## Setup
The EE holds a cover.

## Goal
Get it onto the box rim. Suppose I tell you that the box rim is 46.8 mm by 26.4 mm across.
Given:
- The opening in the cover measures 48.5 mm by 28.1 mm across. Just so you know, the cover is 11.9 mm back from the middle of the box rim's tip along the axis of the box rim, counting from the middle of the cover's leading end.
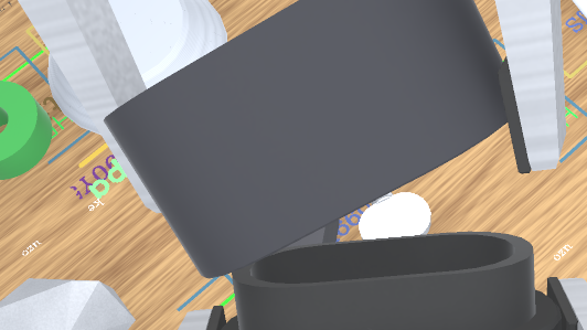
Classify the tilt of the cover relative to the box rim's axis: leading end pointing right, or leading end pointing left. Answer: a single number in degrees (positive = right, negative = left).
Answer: 24
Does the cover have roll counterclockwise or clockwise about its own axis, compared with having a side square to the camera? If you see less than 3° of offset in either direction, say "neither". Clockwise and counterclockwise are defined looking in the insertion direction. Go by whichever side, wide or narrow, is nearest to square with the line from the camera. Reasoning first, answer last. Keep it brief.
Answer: Across its leading end, its midline runs from (207, 267) to (521, 101)
Square to the camera, that would run from (203, 274) to (516, 99)
So it's rolled about 9° clockwise
Final answer: Clockwise
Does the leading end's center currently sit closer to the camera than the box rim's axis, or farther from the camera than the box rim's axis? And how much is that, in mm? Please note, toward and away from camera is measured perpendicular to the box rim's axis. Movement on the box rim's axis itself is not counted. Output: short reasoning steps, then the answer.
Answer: Leading end at (358, 187), box rim at (382, 256)
Gap along the axis ≈ 11.9 mm
Pushed straight on, it lands at (365, 265)
Its miss has a component of 7.0 px closer to the camera
Scale that way ≈ 1.61 px/mm
Offset = 7.0 / 1.61 = 4.3 mm
Final answer: Closer, 4.3 mm
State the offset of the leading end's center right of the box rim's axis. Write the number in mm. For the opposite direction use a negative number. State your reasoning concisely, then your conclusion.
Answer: Leading end at (358, 187), box rim at (382, 256)
Gap along the axis ≈ 11.9 mm
Pushed straight on, it lands at (365, 265)
Its miss has a component of 17.3 px left
Scale that way ≈ 6.49 px/mm
Offset = 17.3 / 6.49 = 2.7 mm
Final answer: -2.7
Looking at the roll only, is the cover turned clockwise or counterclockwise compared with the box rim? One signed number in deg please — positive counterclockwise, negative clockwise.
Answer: -4
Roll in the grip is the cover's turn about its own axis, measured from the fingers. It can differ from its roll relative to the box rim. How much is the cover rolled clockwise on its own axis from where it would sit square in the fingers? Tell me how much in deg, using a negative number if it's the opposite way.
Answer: -20
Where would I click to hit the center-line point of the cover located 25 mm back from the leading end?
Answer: (271, 31)
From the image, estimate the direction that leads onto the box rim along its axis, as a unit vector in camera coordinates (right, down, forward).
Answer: [0.08, 0.96, 0.28]
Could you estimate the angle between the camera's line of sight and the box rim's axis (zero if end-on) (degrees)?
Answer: 76°
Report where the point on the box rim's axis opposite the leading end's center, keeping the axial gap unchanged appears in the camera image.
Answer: (375, 181)
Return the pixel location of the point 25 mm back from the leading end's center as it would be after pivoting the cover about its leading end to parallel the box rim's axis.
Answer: (342, 9)
